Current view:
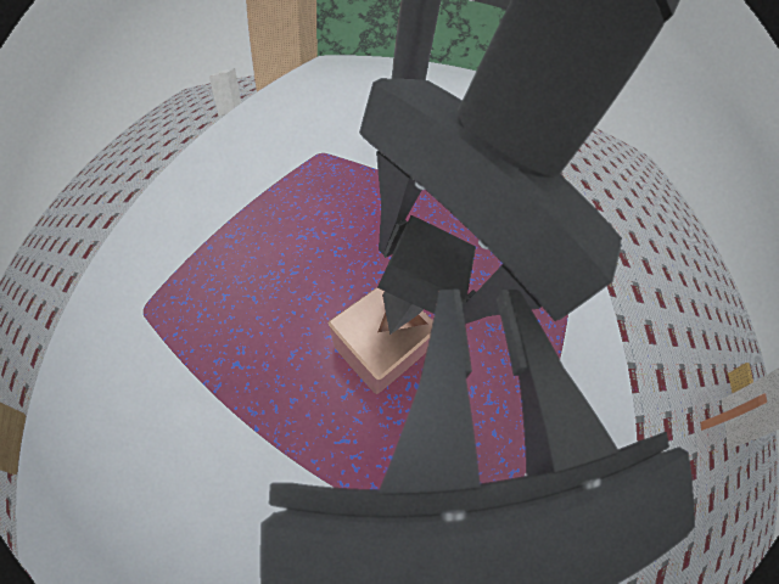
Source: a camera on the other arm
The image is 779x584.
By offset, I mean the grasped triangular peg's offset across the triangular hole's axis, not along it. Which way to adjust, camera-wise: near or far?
Far.

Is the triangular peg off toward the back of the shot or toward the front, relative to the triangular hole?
Toward the front

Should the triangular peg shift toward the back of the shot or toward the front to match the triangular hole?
Toward the back

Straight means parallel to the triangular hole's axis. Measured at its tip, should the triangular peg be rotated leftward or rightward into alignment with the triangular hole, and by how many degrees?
Rightward, 12°

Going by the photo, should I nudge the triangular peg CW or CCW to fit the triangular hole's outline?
Nudge it 29° CW.

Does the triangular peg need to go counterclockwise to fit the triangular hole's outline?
No

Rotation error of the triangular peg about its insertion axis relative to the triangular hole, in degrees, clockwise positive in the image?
-29

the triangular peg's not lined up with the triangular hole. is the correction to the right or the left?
to the right
